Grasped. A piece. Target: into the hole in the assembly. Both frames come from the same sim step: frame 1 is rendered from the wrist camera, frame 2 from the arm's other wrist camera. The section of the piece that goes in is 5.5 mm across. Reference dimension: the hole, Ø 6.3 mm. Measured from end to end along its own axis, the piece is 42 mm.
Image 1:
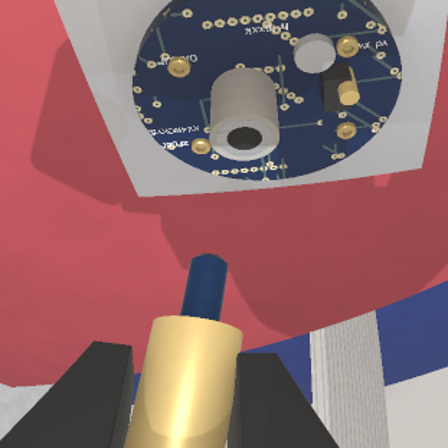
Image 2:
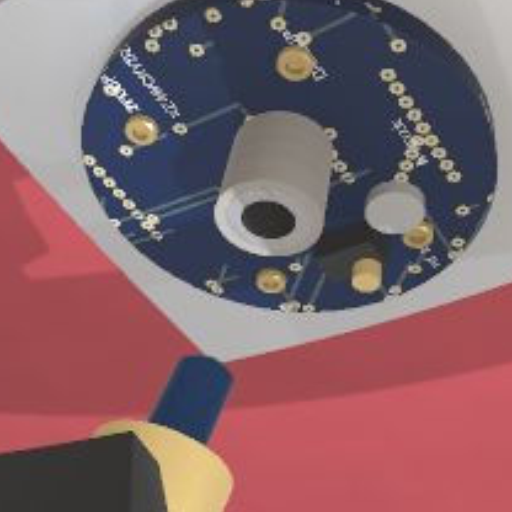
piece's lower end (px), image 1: (210, 258)
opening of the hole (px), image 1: (244, 138)
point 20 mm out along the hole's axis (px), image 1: (245, 237)
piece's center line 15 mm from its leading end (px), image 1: (192, 356)
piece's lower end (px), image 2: (207, 368)
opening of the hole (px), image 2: (268, 220)
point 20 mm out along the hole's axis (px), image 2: (233, 364)
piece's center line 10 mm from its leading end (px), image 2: (166, 455)
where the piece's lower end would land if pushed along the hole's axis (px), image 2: (254, 187)
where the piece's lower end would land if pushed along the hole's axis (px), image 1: (215, 136)

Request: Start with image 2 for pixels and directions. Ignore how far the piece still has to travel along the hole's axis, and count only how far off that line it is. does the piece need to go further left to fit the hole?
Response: no

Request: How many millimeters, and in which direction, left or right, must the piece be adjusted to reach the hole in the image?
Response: 2.3 mm, right

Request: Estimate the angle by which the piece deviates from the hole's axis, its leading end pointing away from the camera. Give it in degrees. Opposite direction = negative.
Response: 3

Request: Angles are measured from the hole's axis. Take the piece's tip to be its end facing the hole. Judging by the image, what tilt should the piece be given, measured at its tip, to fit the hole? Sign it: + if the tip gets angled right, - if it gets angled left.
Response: -7°

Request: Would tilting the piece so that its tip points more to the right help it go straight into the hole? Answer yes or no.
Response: no

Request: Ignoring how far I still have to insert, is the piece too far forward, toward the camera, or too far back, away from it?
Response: It's too far forward.

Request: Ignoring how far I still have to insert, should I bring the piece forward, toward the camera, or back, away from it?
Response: I should bring it back.
